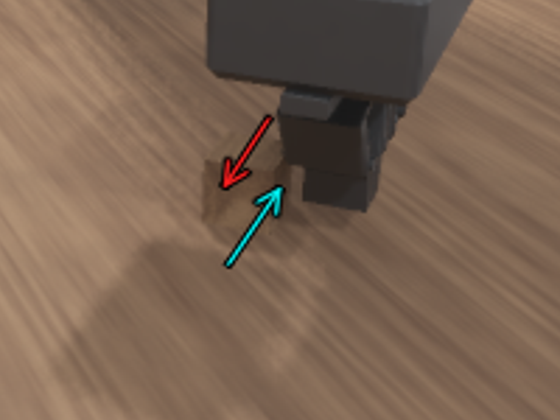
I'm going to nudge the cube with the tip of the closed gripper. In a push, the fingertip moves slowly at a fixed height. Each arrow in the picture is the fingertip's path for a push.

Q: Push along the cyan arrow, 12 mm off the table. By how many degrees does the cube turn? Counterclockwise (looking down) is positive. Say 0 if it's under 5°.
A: 26
